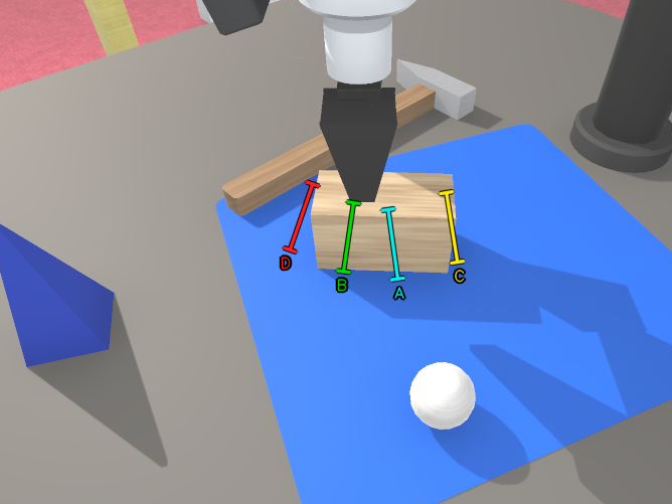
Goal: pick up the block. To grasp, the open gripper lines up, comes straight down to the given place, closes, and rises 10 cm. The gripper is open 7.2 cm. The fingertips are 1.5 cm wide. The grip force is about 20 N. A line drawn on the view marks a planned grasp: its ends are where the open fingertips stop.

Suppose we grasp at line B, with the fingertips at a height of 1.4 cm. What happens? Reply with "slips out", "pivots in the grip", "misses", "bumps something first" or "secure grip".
secure grip
